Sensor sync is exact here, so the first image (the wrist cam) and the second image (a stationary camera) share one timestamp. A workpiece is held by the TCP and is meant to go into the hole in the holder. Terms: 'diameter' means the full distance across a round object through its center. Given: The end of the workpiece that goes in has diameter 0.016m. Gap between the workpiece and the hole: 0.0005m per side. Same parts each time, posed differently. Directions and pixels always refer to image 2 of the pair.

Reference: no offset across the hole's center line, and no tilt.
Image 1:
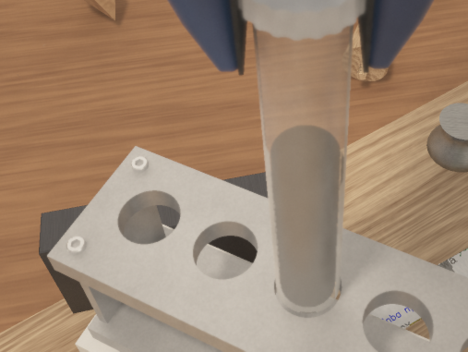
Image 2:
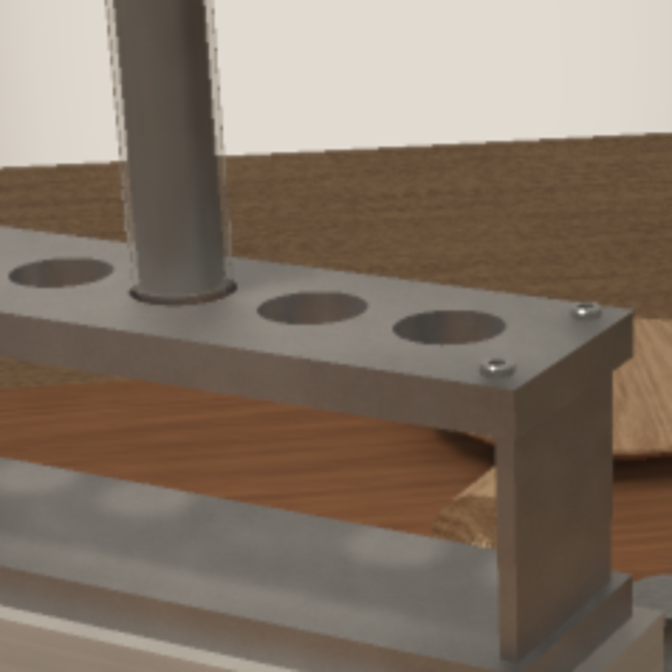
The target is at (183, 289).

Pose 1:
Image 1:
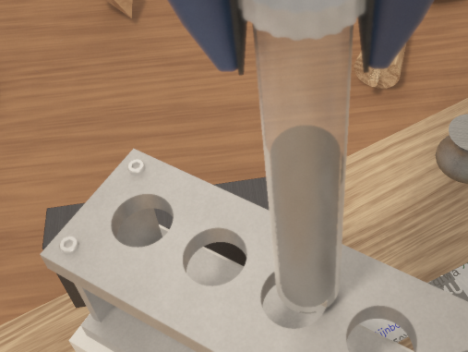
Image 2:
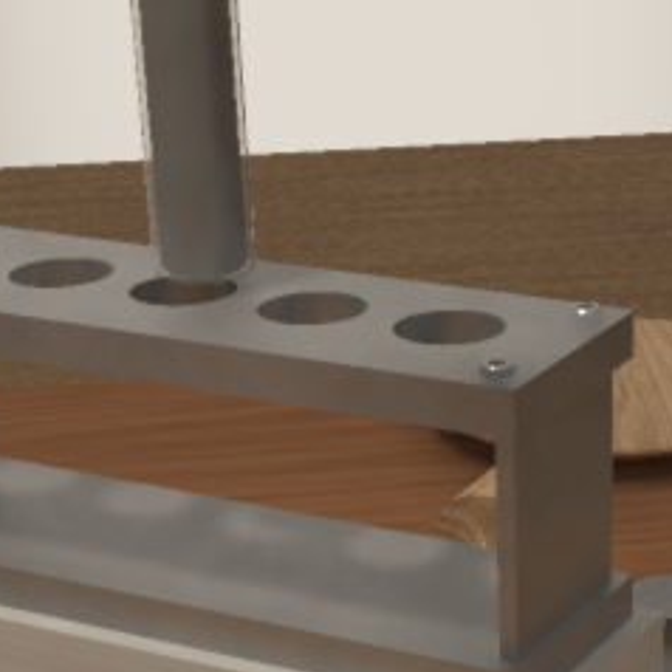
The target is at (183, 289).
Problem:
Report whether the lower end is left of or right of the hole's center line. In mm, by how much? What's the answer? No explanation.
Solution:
right, 3.6 mm
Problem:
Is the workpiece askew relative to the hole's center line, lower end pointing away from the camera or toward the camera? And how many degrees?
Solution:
0°
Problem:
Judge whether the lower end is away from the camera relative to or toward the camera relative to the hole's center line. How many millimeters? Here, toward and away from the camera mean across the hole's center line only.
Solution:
away, 1.3 mm

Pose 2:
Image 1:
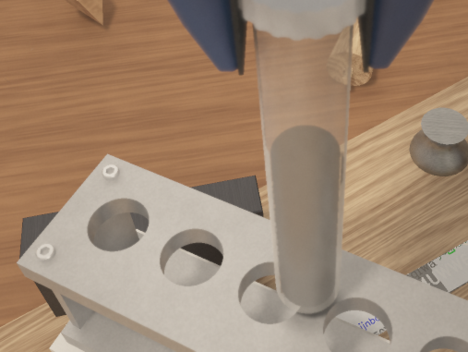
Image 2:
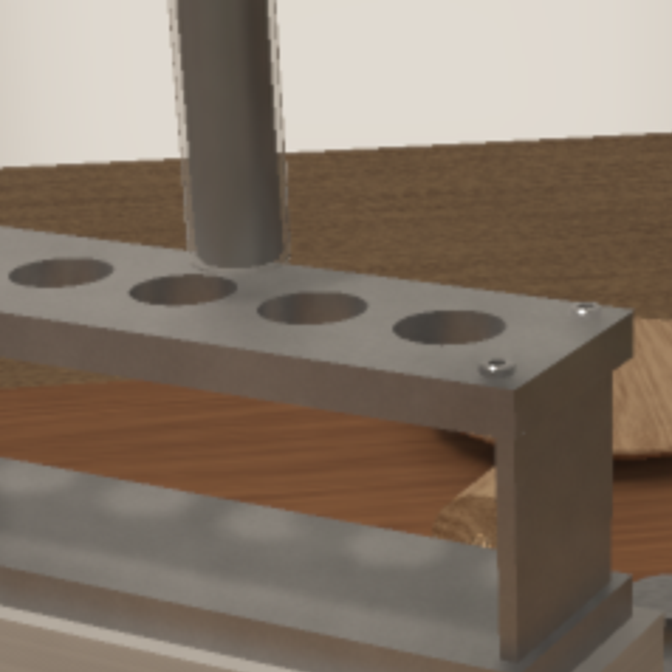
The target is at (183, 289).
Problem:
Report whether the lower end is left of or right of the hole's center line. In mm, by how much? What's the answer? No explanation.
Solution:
right, 9.2 mm
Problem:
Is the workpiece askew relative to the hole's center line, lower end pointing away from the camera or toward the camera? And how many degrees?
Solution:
0°
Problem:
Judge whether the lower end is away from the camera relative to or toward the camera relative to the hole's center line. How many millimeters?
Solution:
toward, 2.0 mm
